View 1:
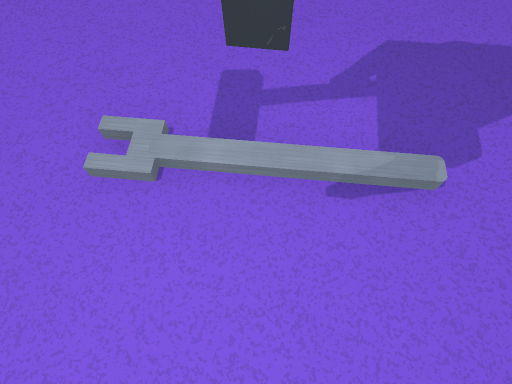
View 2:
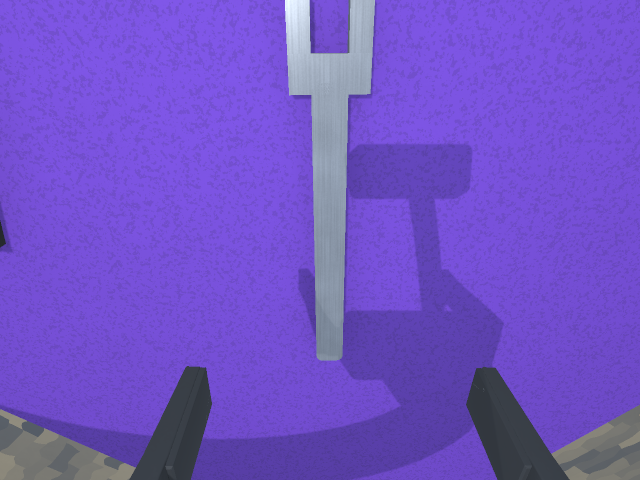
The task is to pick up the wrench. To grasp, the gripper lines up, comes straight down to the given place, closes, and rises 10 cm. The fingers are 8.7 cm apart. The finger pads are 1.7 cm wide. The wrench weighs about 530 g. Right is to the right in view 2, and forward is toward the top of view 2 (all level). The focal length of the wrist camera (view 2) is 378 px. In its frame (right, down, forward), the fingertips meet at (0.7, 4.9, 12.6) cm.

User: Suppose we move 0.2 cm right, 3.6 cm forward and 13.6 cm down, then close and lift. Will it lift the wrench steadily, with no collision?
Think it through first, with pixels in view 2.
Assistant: Open fingertips: (259, 162) and (402, 164)
Their height above the table: 0.7 cm
Way in: clear.
The fingers overlap it by 0.5 cm from their tips.
Width at the pads: 2.0 cm
Once gripped, the pads press on it head-on.
Weight: about 530 g
Center of mass: (329, 199), 2.4 cm horizontally from the middle of where it's gripped
The pads can hold that.
Answer: Yes

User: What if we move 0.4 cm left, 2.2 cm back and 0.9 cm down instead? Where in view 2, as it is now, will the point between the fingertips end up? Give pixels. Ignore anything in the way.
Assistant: (326, 407)
